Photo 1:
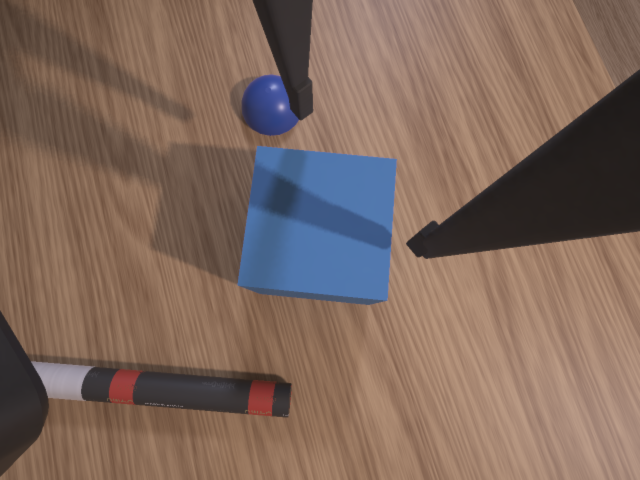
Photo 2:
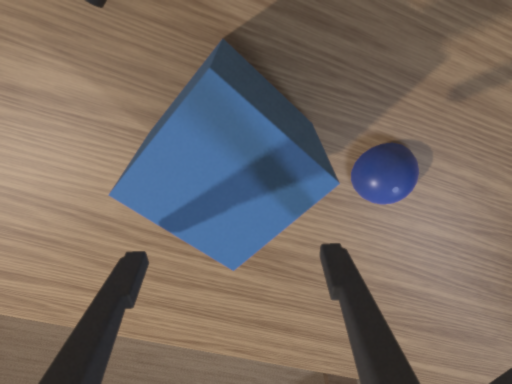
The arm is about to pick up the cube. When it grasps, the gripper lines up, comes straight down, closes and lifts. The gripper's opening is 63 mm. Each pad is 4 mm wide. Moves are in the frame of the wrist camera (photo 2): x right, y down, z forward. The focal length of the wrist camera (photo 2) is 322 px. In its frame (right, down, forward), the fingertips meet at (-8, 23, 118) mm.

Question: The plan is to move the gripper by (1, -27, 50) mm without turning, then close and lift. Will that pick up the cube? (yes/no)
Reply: no

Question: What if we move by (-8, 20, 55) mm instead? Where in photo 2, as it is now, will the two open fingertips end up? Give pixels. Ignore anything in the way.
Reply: (166, 272) and (283, 268)
